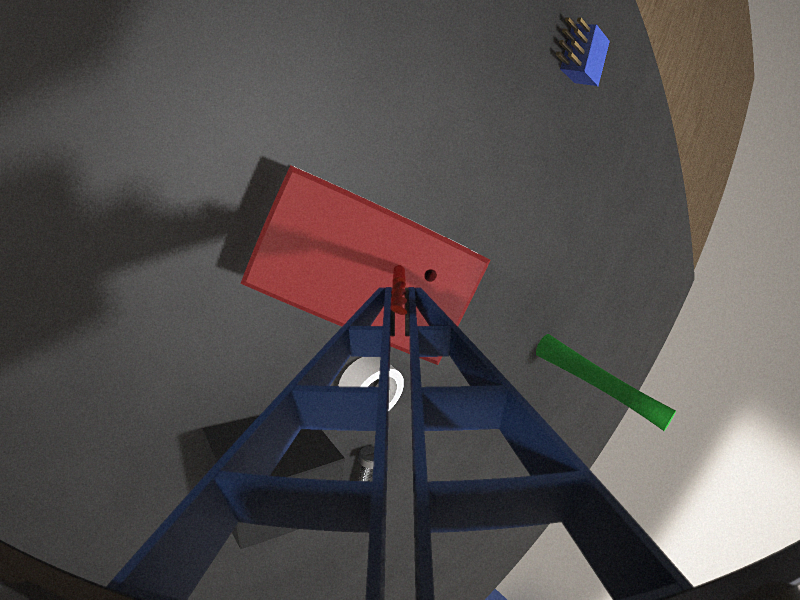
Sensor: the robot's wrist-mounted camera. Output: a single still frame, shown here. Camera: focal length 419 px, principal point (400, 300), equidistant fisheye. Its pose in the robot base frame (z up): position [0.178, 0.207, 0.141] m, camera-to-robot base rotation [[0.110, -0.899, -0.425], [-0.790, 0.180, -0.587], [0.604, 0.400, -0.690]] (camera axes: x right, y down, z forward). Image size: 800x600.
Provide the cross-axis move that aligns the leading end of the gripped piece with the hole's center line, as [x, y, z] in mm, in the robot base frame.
[-1.2, -9.1, 5.5]

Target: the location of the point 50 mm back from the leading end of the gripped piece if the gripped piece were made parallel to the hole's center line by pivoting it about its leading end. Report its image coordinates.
(435, 308)

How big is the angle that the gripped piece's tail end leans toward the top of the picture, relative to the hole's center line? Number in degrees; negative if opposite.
0

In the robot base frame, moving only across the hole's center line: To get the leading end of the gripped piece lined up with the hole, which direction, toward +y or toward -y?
-y

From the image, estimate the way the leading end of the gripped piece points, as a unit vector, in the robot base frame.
[-0.21, -0.61, -0.76]

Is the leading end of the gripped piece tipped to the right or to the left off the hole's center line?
Right

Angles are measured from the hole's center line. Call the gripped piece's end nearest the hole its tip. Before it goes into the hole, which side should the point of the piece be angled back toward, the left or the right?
It should be angled back toward the left.

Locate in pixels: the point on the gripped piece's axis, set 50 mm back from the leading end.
(398, 309)

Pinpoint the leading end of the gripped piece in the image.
(399, 270)

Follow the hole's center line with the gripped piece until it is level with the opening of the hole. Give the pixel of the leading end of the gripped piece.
(399, 270)

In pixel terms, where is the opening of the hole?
(430, 275)

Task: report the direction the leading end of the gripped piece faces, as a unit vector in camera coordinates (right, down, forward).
[0.00, -0.23, 0.97]

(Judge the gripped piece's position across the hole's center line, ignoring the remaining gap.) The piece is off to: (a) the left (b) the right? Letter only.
a

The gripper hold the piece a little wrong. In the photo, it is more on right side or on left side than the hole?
Left side

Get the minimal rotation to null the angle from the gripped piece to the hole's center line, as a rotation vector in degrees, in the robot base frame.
[9, 0, -2]

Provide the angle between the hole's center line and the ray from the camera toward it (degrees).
17°
